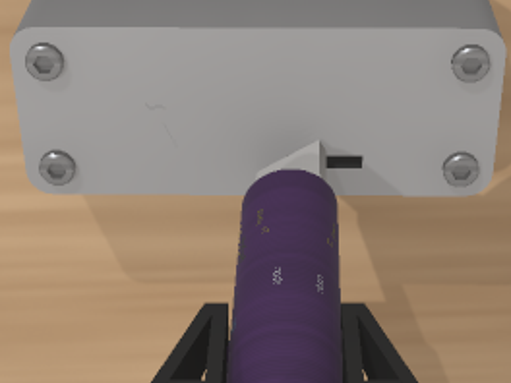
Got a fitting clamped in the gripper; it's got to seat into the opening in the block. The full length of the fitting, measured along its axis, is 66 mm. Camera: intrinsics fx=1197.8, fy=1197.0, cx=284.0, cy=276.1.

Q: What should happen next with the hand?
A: Swing the fitting's back end 2.0 deg closer to the camera, pivoting on its leading end. Turn it 31.5 deg clockwise, as seen from its back end. Shift the fitting 6 mm right and 1 mm farther from the camera. Then guide it straight in.
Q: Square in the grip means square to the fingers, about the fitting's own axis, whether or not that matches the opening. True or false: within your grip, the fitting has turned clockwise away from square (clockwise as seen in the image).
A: False
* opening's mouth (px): (324, 162)
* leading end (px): (291, 160)
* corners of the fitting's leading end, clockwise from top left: (258, 171), (318, 140), (324, 149), (264, 180)
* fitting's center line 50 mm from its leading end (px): (285, 354)
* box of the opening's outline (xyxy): [286, 155, 362, 168]
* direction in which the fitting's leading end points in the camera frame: [0.02, -0.59, 0.81]
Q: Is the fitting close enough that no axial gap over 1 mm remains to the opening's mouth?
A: yes
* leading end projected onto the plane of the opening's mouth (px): (291, 159)
